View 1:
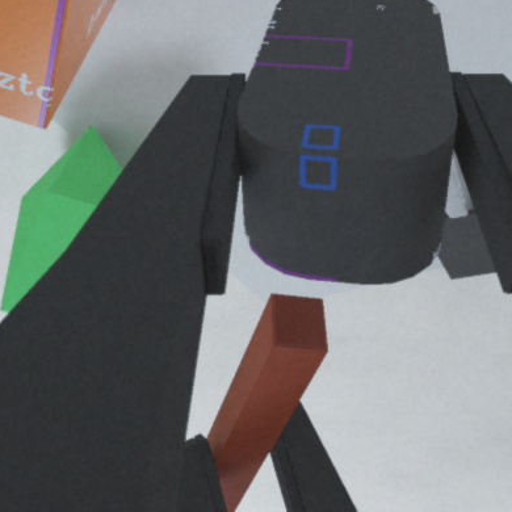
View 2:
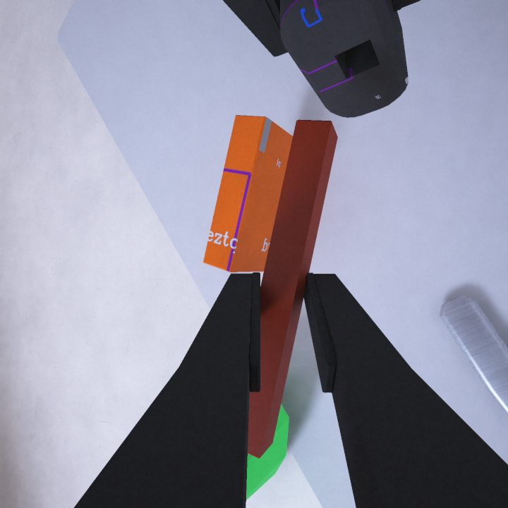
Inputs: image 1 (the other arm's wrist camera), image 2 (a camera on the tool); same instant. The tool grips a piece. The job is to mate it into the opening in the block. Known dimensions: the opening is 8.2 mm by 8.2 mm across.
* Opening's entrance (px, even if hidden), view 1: (365, 180)
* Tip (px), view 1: (299, 319)
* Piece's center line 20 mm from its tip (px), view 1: (262, 392)
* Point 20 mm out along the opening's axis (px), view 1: (360, 292)
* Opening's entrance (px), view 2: (357, 60)
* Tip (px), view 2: (318, 127)
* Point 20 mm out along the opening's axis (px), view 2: (363, 134)
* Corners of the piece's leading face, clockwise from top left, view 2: (296, 118), (332, 119), (338, 135), (305, 133)
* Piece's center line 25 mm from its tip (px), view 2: (293, 240)
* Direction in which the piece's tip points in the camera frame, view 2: [0.21, -0.98, 0.02]
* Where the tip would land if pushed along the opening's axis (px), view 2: (315, 56)
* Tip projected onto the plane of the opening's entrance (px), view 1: (299, 209)
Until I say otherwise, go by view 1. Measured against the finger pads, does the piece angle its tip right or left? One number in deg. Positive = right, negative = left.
12
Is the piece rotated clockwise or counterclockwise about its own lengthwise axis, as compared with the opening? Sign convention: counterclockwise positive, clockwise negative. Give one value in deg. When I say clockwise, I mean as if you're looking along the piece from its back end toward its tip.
-12
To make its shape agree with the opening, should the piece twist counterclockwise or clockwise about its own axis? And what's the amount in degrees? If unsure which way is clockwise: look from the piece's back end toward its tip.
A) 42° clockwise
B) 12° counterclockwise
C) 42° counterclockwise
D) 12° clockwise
B
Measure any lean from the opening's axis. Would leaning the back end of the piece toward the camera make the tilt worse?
No
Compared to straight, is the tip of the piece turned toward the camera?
Yes
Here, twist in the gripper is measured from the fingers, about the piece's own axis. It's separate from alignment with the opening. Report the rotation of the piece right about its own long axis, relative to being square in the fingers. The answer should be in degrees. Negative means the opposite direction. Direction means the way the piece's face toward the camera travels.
-22
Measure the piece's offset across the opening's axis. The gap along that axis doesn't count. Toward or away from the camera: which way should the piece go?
Away from the camera
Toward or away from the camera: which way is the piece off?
Toward the camera
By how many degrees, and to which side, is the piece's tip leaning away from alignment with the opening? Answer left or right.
17 degrees, right
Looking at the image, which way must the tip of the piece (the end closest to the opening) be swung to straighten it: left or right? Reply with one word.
left
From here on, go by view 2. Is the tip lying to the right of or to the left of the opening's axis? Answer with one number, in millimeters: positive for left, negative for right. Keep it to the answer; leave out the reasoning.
9.4
